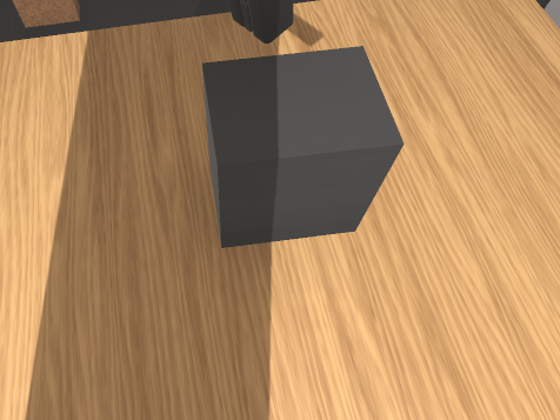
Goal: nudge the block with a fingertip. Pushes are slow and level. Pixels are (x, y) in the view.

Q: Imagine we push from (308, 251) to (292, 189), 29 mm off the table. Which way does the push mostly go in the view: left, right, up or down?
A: up

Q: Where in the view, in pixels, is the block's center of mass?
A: (286, 155)

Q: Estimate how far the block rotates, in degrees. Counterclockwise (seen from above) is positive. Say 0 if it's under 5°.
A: 0
